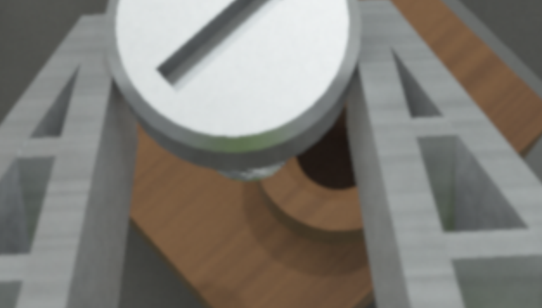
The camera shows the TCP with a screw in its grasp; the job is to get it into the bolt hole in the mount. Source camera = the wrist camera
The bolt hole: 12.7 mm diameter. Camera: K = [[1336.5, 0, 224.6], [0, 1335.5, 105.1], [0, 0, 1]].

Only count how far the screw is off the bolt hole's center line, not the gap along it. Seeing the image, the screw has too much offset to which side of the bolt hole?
The left

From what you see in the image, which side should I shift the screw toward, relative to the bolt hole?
The right

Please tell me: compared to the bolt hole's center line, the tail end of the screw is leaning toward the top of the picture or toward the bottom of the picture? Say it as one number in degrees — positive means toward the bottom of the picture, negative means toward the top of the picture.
1

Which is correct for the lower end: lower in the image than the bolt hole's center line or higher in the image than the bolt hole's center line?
lower

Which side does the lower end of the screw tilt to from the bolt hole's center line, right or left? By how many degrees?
0°

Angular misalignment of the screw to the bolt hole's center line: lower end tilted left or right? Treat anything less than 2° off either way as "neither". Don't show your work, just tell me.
neither
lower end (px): (246, 134)
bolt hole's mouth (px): (338, 144)
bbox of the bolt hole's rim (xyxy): [294, 102, 382, 187]
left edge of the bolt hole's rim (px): (294, 145)
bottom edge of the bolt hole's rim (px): (339, 187)
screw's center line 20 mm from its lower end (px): (240, 92)
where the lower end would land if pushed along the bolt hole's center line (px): (252, 188)
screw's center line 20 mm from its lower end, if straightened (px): (240, 90)
